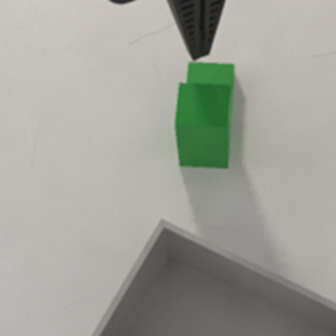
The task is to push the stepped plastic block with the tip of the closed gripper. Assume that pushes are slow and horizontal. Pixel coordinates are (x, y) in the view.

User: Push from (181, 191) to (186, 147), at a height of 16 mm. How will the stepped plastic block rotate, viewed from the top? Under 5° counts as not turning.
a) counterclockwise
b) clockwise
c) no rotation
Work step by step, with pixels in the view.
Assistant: In the view, it goes mostly up.
The center of mass is at (205, 119). Projected to the push's height, it's at (205, 124).
The push's line passes left of the center of mass.
Pushing up, left of the center of mass, turns it clockwise.
Answer: b
